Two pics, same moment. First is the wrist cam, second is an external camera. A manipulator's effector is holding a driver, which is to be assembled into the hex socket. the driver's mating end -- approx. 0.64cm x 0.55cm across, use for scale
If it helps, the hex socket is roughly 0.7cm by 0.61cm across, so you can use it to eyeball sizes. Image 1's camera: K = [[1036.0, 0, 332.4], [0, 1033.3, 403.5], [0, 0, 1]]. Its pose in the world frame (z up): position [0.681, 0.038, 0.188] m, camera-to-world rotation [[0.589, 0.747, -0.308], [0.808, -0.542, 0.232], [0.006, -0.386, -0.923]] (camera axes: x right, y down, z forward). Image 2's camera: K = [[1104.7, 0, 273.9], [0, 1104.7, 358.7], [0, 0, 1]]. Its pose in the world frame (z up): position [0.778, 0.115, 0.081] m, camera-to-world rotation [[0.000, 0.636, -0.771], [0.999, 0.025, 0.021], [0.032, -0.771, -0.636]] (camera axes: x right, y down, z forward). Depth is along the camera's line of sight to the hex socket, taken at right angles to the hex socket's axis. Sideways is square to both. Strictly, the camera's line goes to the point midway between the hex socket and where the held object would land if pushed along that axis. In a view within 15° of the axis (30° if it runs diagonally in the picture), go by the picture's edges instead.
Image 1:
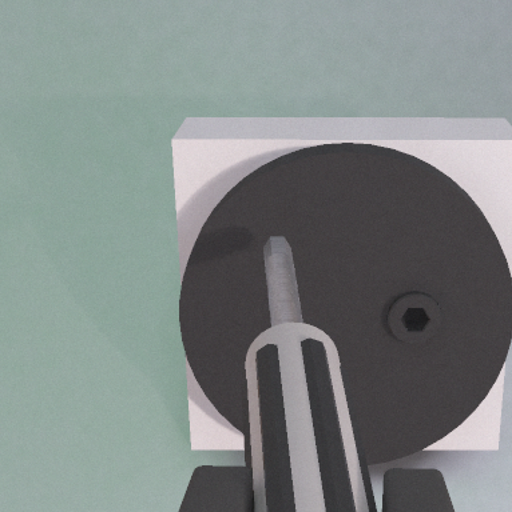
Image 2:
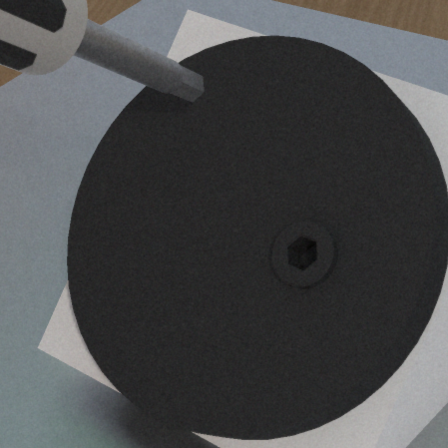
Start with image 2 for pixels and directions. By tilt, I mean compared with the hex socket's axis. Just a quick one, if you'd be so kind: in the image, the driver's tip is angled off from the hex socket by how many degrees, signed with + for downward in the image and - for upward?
-6.5°
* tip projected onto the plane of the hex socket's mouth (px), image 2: (213, 102)
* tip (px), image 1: (277, 247)
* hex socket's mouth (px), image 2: (301, 252)
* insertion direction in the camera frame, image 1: [-0.01, -0.43, 0.90]
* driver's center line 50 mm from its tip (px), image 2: (47, 22)
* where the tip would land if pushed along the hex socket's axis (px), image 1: (278, 236)

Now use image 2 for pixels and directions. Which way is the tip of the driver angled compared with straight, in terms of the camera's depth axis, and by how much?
Away from the camera, 6.7°

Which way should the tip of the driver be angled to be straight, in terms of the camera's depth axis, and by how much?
Toward the camera, 6.7°
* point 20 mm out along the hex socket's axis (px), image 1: (421, 351)
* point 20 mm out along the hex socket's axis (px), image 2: (257, 227)
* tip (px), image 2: (192, 87)

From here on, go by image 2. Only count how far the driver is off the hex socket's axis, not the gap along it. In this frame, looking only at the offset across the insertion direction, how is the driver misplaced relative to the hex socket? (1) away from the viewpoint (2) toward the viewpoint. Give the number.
1
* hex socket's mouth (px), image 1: (414, 320)
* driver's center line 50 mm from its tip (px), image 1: (291, 358)
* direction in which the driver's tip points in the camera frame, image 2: [0.39, -0.02, 0.92]
